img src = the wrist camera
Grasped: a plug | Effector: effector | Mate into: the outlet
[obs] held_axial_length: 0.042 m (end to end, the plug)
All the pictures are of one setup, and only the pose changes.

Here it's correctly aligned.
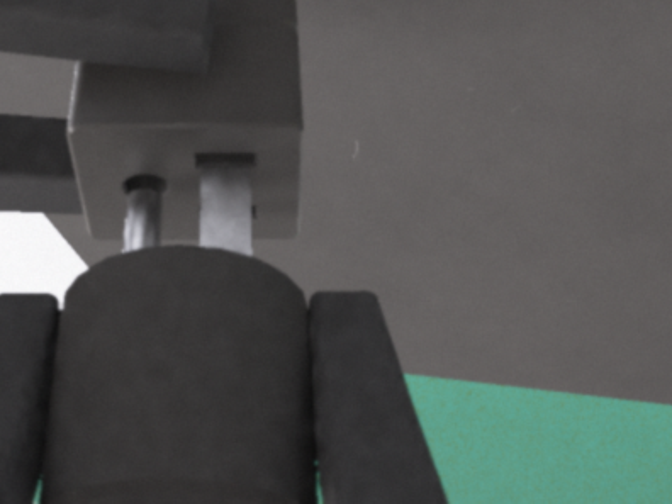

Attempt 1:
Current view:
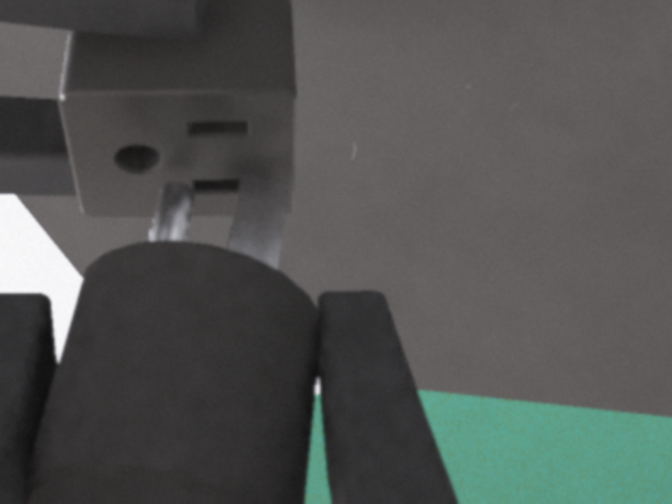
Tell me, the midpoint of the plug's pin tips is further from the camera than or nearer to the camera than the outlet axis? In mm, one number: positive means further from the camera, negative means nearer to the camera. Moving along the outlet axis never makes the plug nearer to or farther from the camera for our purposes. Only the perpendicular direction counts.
4.2
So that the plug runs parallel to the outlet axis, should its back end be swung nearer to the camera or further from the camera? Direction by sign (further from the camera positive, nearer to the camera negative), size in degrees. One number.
-1
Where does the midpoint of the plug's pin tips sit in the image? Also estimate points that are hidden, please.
[221, 198]
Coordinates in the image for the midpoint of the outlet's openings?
[182, 159]

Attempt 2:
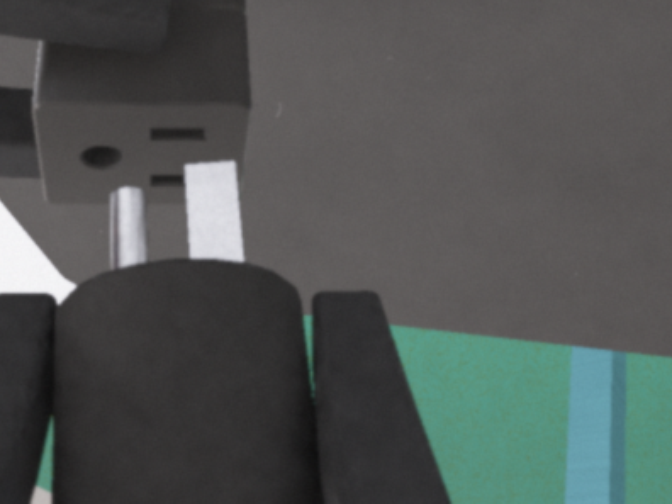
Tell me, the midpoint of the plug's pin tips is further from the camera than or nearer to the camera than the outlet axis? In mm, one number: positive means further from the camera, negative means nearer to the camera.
-9.9
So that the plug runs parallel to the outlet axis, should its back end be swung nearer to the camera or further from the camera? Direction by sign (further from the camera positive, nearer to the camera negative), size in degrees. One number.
-3
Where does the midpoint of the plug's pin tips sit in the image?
[172, 188]
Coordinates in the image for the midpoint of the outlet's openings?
[142, 158]

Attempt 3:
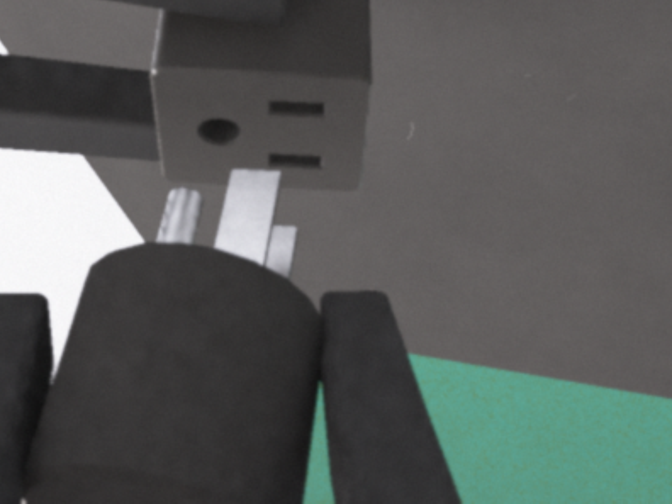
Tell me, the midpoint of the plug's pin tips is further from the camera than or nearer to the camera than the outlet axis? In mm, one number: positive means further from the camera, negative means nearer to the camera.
-2.7
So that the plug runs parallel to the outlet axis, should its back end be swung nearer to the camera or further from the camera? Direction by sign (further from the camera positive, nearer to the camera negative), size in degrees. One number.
0
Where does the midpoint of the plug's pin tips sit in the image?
[229, 197]
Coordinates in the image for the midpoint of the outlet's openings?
[260, 134]

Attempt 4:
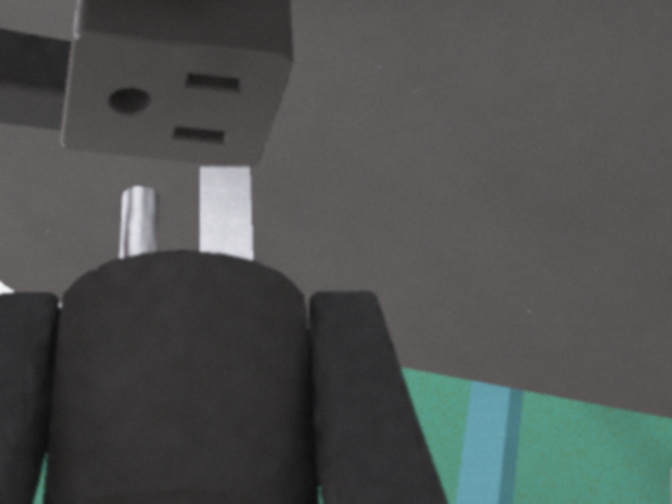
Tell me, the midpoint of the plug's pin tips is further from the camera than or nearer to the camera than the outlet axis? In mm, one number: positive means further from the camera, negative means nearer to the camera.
0.2
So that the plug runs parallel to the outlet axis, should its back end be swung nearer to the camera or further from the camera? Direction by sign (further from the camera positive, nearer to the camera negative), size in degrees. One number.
-2
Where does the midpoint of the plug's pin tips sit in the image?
[185, 192]
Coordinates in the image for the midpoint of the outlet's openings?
[172, 106]

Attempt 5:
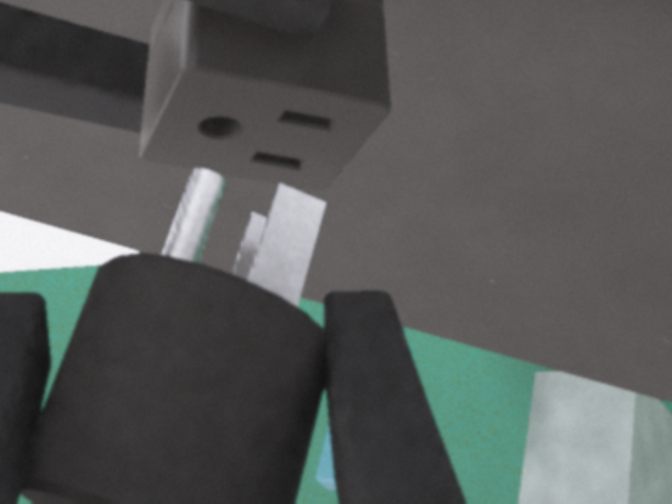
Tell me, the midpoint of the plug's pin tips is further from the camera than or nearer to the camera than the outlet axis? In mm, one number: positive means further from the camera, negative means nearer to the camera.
-7.9
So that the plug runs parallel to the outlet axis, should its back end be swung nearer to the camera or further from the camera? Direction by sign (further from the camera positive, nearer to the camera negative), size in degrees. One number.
-4
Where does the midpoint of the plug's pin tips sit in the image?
[251, 191]
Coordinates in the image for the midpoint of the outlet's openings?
[259, 135]

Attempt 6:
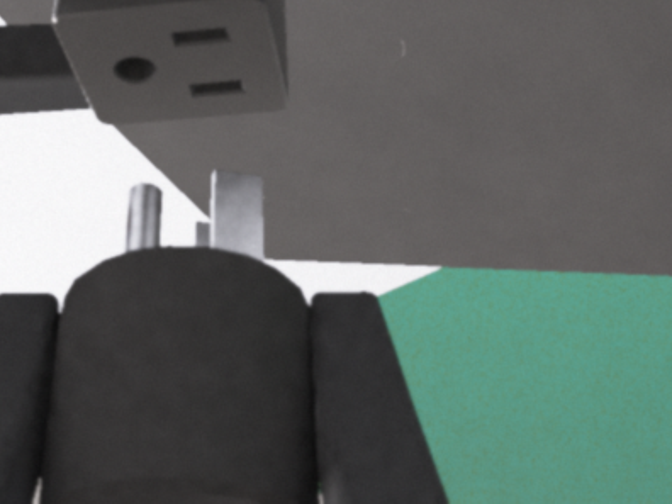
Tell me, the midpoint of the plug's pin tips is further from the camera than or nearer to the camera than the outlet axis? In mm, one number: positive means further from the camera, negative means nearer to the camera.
1.3
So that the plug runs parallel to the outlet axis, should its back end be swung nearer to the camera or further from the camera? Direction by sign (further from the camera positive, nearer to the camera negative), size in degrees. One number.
3
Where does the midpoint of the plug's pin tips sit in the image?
[189, 195]
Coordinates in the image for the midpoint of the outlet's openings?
[174, 67]

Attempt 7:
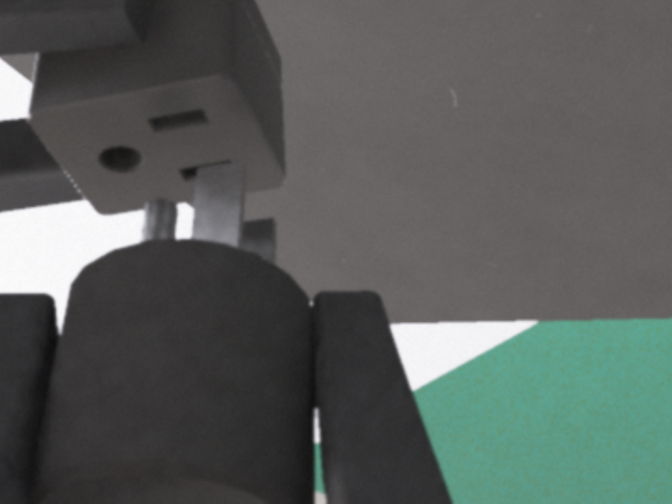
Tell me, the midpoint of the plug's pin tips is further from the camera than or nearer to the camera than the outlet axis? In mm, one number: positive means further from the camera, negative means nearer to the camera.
-1.9
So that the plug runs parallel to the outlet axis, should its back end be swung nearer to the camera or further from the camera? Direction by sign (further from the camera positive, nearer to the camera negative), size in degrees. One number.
3
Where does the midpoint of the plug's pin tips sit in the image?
[202, 199]
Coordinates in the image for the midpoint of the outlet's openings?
[159, 152]
